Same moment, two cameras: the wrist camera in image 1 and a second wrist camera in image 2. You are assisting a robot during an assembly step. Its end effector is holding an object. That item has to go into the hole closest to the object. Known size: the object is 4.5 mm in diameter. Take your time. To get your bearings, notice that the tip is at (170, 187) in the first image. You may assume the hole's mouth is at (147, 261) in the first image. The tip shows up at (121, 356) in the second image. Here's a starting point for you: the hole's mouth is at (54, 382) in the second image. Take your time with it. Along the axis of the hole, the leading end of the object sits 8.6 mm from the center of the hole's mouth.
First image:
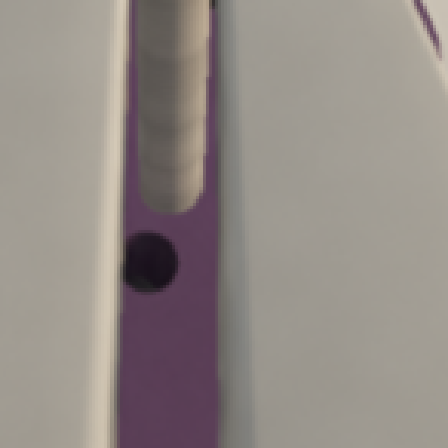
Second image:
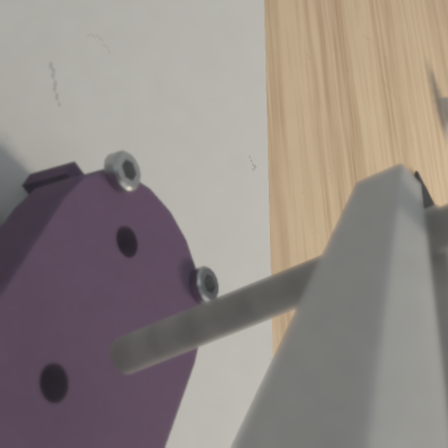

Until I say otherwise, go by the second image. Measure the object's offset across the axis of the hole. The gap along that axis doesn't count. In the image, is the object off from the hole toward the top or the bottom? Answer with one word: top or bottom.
top
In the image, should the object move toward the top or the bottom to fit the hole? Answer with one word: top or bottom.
bottom
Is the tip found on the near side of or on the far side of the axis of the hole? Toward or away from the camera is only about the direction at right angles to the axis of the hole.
far side
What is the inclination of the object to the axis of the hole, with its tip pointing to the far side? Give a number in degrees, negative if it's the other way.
9
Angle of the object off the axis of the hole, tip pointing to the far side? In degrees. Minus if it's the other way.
9
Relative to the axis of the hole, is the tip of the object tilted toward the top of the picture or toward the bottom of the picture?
down
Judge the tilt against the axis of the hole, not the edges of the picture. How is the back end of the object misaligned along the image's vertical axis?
Tilted up
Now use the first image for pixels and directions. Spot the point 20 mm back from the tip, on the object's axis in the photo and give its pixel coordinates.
(172, 35)
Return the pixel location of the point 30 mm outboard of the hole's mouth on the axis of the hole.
(237, 44)
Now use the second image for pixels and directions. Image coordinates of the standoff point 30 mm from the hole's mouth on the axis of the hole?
(285, 327)
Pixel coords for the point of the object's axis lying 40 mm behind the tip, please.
(408, 242)
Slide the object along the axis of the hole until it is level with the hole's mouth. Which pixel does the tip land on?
(58, 371)
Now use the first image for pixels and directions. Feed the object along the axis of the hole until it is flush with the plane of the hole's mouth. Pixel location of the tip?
(148, 242)
